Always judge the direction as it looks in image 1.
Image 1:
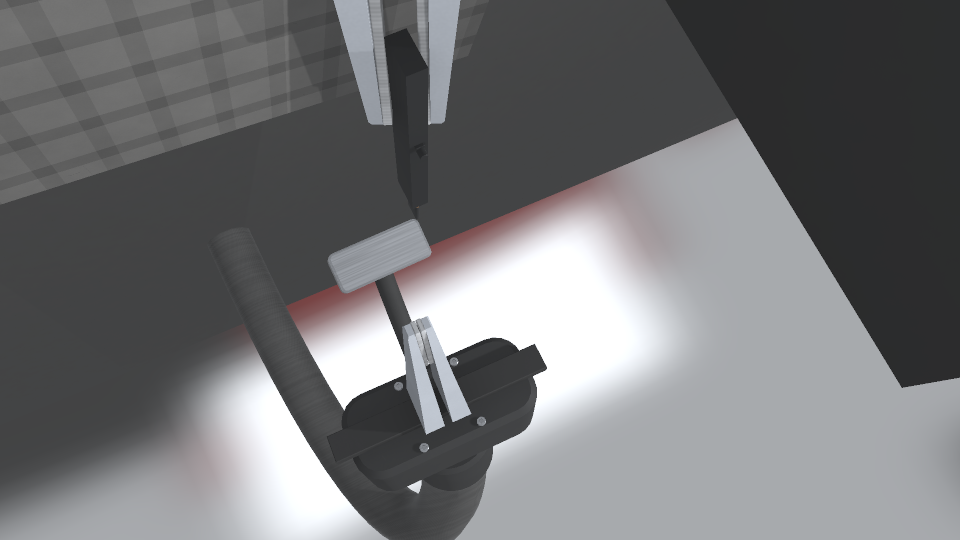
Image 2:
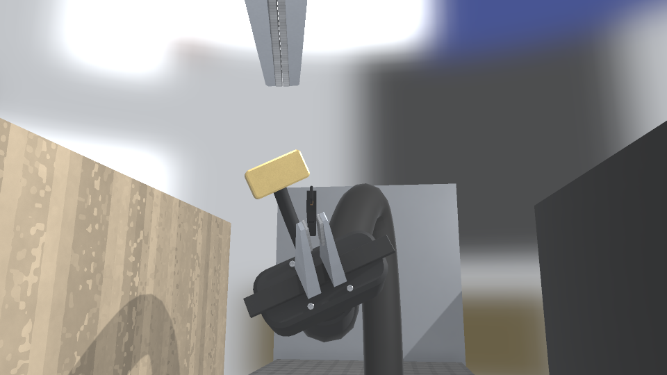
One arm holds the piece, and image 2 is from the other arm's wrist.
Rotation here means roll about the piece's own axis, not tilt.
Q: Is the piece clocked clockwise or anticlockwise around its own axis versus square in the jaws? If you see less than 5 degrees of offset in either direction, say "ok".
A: Anticlockwise
